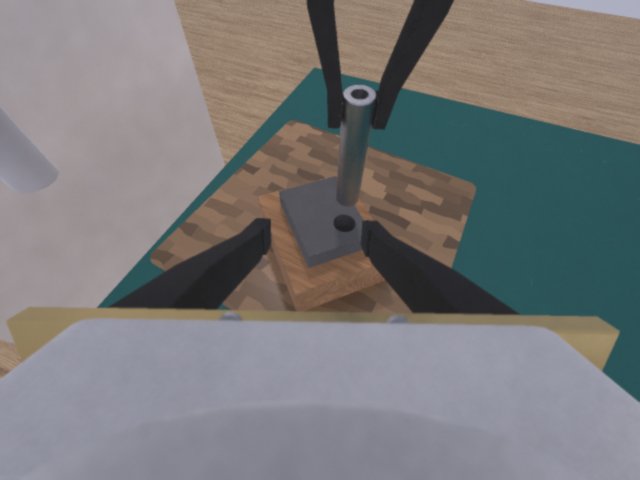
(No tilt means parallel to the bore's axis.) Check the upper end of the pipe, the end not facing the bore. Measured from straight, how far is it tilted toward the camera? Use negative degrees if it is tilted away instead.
4°
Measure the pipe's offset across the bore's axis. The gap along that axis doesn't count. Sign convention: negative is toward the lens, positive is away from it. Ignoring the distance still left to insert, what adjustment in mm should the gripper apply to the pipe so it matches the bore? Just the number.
-8.6
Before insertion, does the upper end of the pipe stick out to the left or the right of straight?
left
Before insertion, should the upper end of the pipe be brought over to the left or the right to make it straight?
right
